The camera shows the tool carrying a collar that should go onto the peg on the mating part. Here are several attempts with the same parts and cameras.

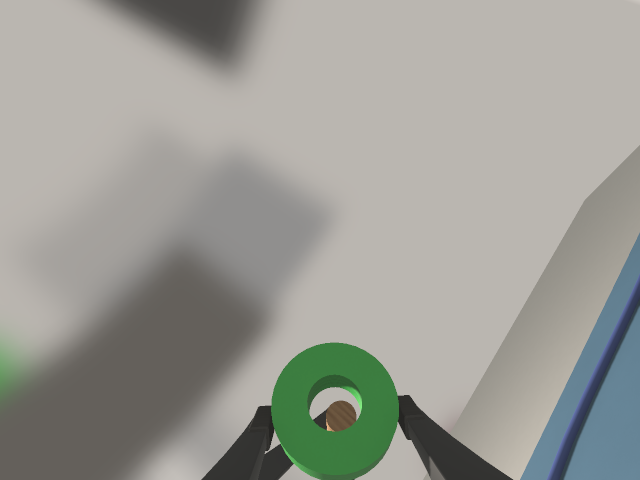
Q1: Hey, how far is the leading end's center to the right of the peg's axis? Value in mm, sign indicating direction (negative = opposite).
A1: -2.2
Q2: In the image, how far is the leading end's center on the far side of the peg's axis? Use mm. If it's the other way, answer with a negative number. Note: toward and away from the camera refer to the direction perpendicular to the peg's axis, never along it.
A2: -1.2
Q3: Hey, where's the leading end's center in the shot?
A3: (334, 413)

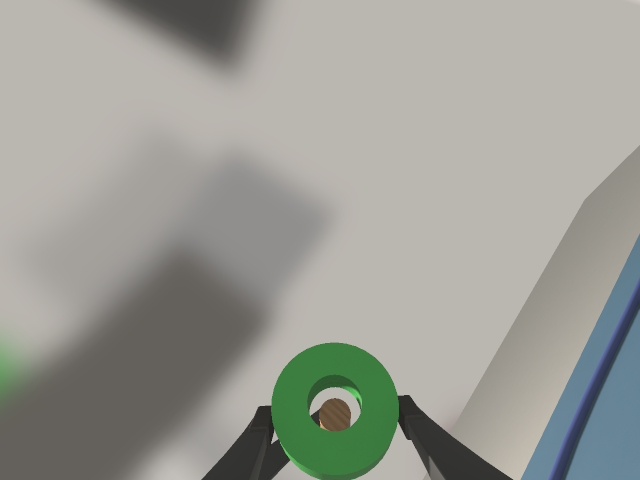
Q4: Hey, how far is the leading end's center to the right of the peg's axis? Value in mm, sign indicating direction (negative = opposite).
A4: 0.0
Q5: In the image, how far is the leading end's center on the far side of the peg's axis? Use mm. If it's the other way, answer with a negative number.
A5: 0.0
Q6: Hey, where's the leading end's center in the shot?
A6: (334, 413)

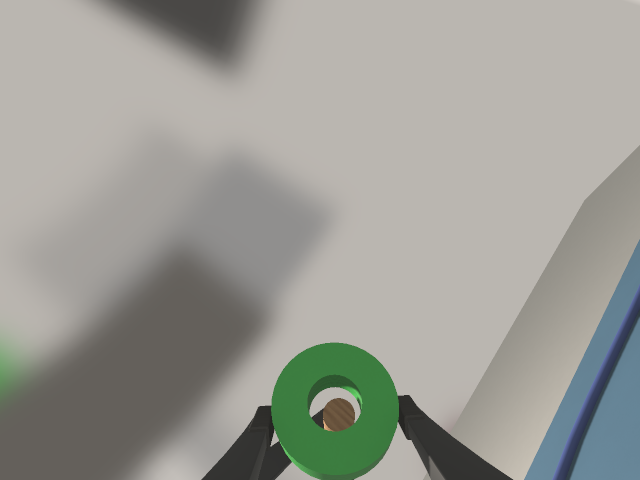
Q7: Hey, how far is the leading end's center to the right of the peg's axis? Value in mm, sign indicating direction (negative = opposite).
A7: -1.4
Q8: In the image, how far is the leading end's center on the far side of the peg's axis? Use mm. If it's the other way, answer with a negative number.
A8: +0.5
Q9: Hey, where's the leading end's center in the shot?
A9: (334, 413)

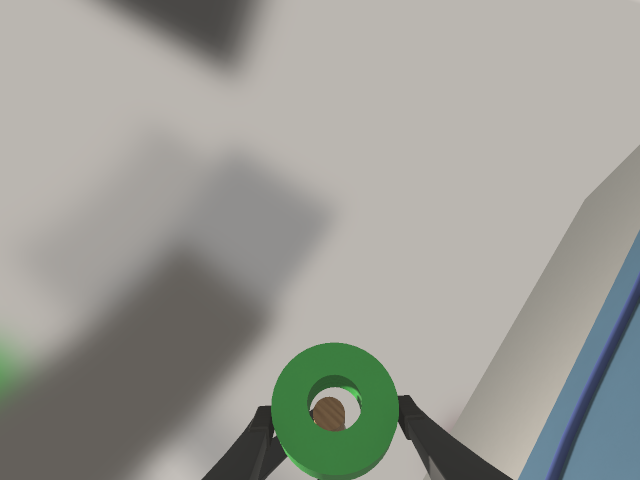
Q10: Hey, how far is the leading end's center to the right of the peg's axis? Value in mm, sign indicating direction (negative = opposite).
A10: +2.1
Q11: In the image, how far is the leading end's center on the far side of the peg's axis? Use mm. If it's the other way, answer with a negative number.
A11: -0.2
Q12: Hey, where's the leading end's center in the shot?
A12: (334, 413)
